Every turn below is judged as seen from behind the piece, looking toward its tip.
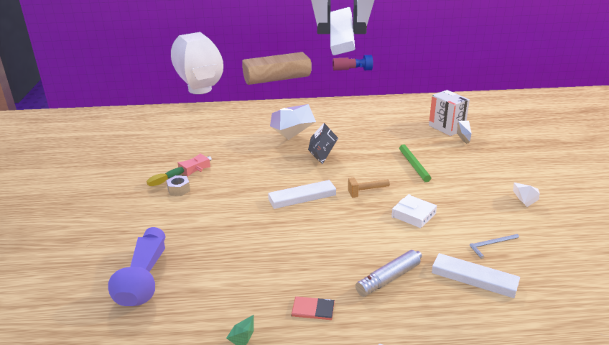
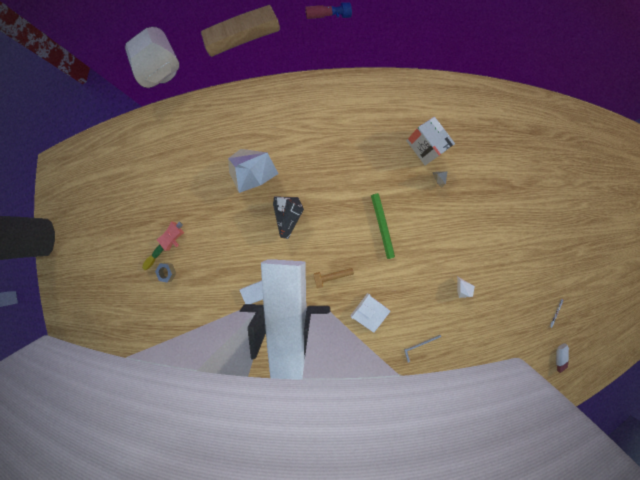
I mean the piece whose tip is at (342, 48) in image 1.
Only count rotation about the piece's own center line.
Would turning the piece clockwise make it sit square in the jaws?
no
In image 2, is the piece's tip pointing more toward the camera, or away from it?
away
